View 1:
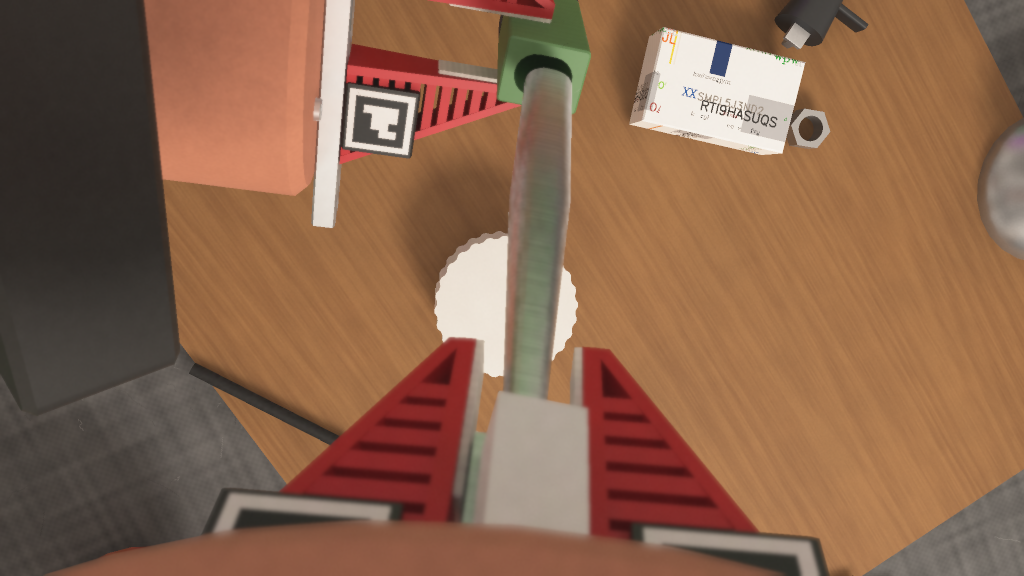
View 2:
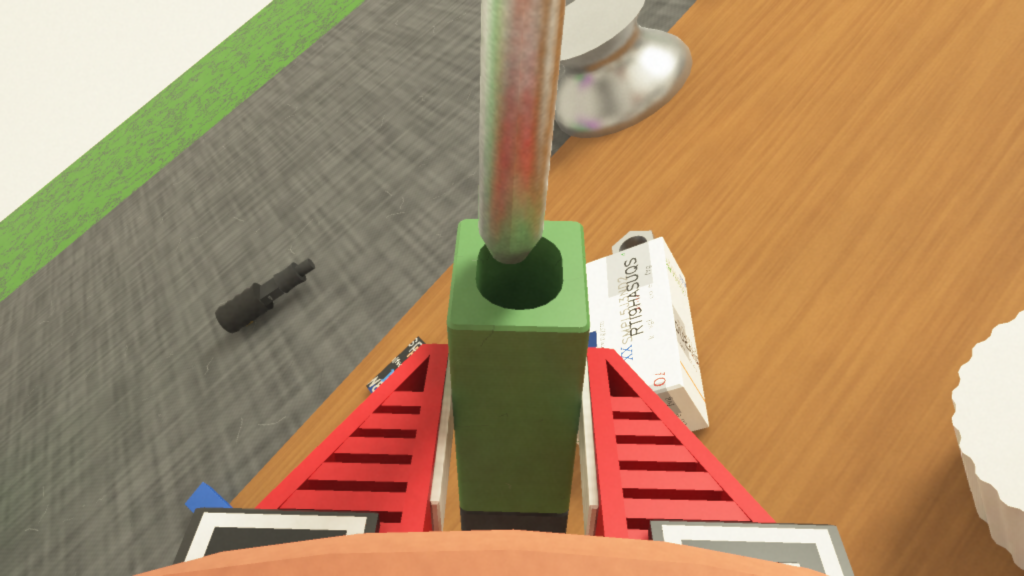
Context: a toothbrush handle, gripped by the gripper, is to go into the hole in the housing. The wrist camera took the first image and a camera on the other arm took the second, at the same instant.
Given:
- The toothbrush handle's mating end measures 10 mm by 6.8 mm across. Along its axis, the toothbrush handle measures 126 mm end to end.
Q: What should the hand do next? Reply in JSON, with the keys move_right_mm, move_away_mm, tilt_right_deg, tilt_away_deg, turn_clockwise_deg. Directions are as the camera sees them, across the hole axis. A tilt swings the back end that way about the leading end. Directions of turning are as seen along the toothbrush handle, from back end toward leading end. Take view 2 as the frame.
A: {"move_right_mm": 1.2, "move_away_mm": -0.9, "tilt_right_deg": -2, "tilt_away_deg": 4, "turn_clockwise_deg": 0}

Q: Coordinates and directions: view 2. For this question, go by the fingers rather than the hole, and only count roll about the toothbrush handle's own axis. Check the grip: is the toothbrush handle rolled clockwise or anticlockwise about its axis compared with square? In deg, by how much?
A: 10° clockwise
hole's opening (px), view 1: (543, 77)
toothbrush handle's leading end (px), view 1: (548, 77)
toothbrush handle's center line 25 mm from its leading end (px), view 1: (544, 131)
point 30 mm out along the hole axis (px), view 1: (549, 139)
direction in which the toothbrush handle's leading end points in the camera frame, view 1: [0.07, -0.62, 0.78]
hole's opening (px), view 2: (519, 268)
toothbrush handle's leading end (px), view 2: (509, 244)
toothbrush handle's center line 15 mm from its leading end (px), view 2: (516, 131)
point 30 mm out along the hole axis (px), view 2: (525, 4)
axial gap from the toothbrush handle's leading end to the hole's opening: 0.28 cm
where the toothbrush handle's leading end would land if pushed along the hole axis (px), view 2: (509, 263)
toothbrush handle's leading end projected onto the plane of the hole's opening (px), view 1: (548, 72)

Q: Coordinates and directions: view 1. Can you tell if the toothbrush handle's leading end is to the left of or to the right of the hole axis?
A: right

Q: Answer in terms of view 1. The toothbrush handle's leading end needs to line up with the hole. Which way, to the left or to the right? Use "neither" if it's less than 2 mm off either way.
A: neither

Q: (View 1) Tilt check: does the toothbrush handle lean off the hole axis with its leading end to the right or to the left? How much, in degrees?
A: 4° right

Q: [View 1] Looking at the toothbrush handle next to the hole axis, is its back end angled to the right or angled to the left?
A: left
